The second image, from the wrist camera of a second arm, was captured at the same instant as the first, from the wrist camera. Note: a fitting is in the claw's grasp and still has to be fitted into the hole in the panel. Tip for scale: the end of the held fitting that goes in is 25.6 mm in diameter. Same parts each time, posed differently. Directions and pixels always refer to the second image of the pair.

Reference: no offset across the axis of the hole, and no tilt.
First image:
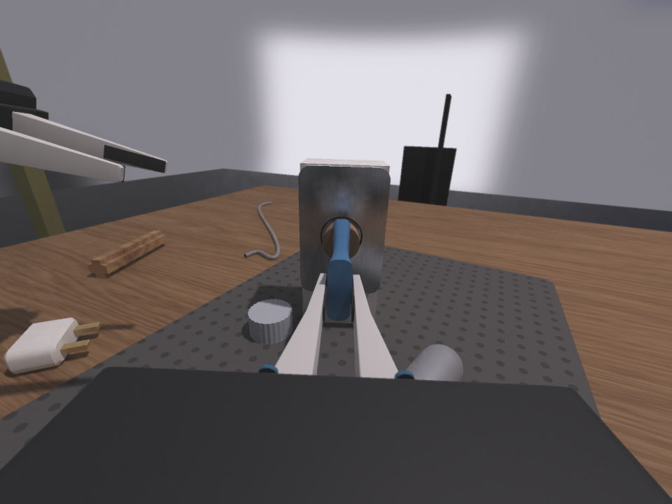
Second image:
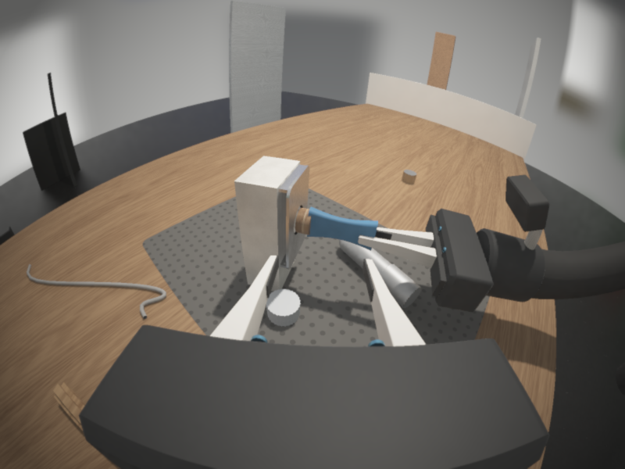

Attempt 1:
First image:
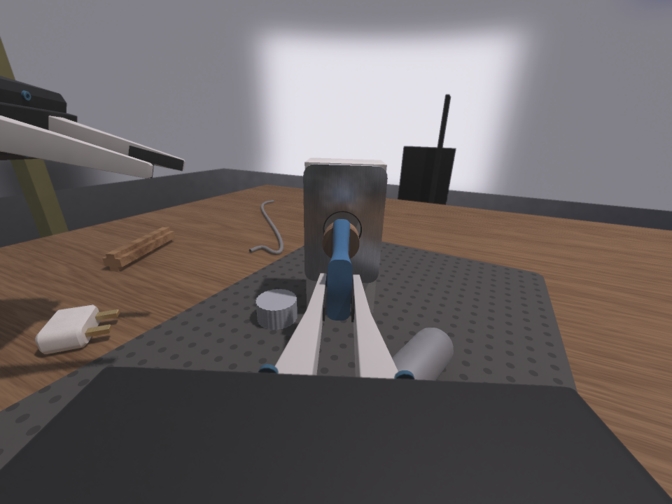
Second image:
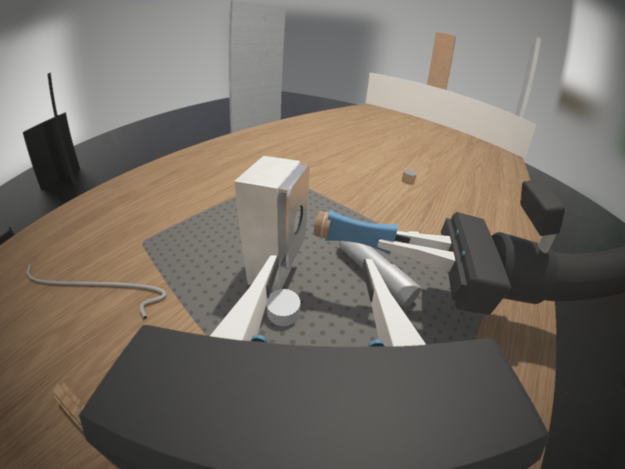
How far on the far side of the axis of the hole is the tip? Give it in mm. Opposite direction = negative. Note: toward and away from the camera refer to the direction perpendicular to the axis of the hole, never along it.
-1.2
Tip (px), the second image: (316, 223)
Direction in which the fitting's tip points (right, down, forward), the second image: [-0.97, -0.21, 0.15]

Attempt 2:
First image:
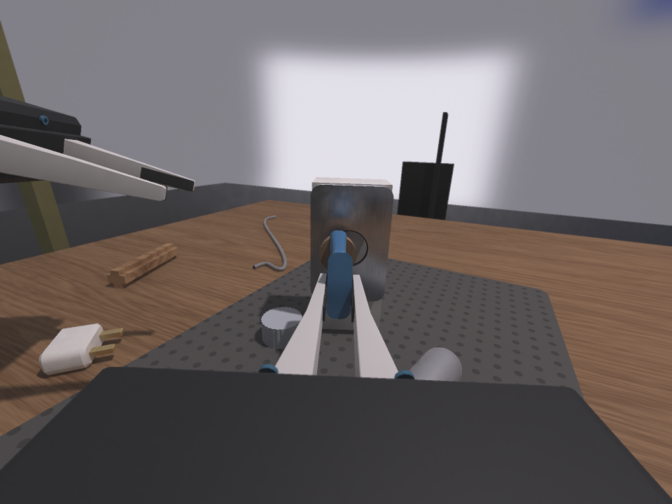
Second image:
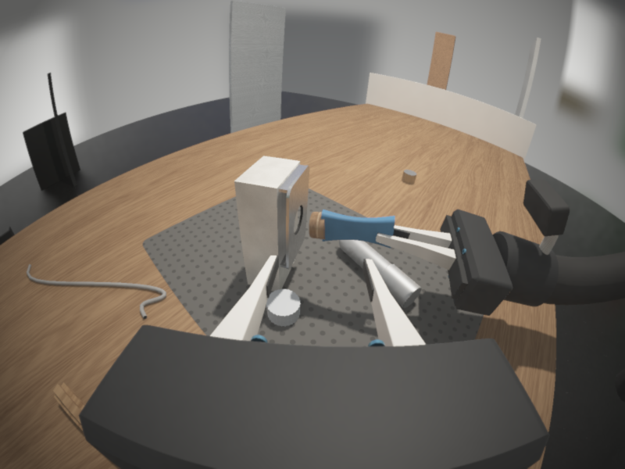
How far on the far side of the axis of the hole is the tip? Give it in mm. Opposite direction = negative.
-9.3
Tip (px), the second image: (311, 224)
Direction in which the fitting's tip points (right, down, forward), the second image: [-0.97, -0.10, 0.20]

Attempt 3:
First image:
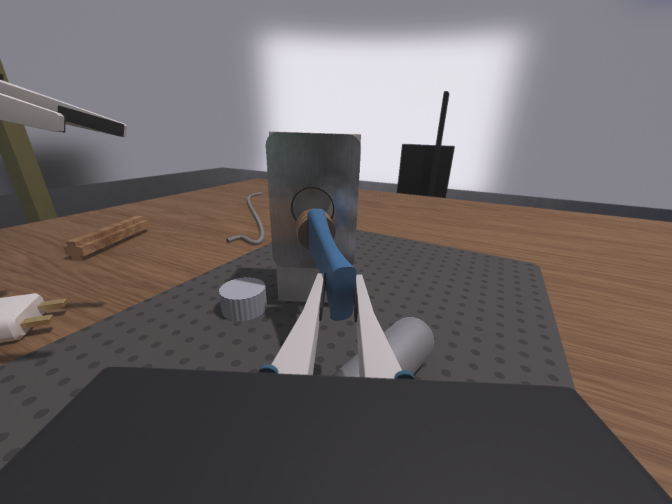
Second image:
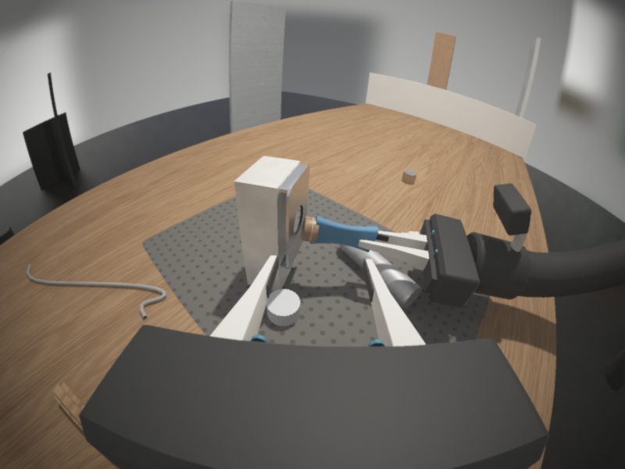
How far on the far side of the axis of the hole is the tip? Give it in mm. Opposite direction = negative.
6.7
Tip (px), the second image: (303, 228)
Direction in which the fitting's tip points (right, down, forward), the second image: [-0.97, -0.15, -0.18]
